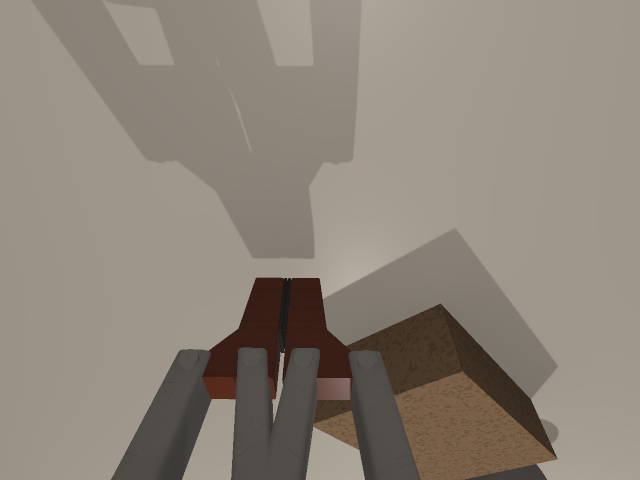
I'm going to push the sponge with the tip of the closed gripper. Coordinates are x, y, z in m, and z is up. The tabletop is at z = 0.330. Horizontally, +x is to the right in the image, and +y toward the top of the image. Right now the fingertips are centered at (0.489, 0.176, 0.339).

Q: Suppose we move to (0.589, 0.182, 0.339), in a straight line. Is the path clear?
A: Yes.

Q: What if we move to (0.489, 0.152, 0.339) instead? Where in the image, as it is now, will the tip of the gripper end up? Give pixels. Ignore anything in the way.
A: (292, 334)

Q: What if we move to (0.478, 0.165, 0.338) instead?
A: (257, 311)

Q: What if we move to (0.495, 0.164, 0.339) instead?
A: (307, 314)
